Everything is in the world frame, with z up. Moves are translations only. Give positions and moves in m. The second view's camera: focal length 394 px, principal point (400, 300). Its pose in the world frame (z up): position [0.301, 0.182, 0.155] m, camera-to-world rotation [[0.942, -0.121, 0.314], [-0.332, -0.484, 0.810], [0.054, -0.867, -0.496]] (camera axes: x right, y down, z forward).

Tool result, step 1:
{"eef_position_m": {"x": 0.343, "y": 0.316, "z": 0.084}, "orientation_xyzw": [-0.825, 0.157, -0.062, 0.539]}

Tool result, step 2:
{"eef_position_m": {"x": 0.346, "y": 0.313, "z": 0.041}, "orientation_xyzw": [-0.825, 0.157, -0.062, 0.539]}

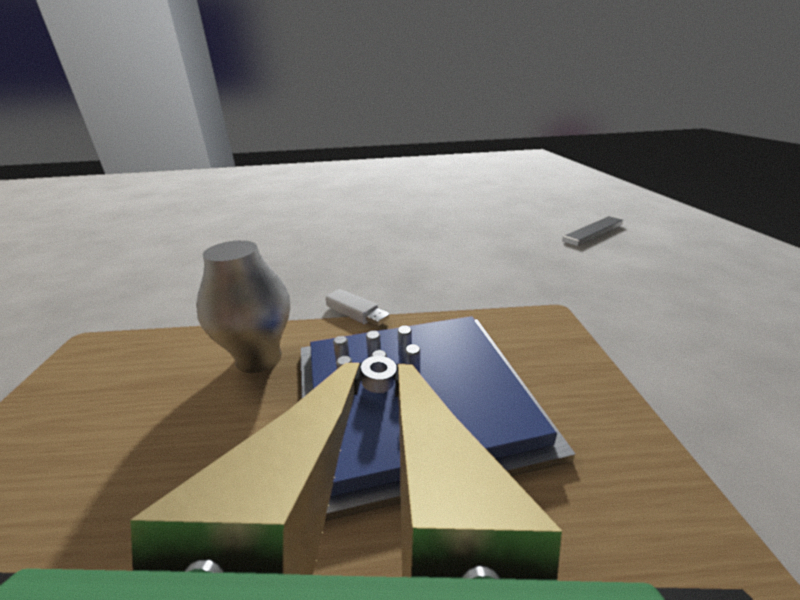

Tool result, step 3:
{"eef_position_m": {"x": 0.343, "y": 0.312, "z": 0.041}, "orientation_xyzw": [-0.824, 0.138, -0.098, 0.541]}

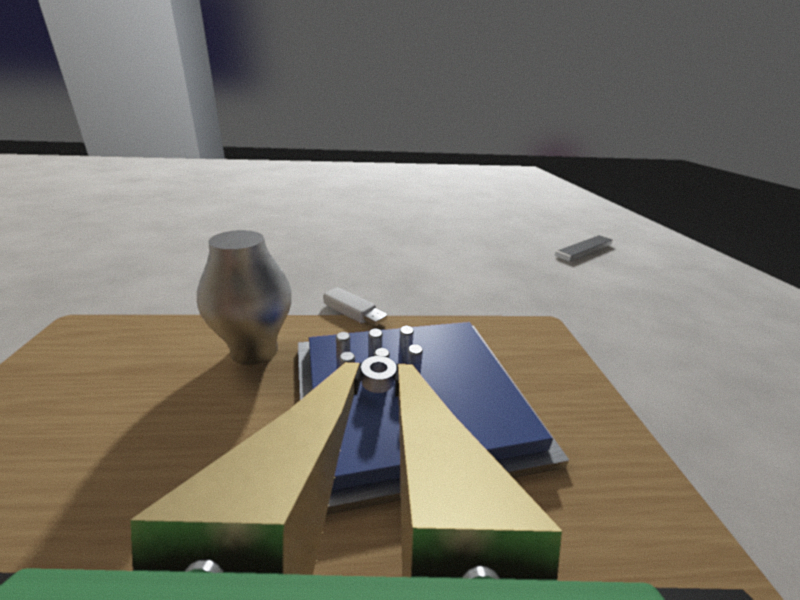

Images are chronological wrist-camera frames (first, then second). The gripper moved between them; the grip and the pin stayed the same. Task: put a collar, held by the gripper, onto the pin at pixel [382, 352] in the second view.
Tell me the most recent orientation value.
[-0.824, 0.138, -0.098, 0.541]
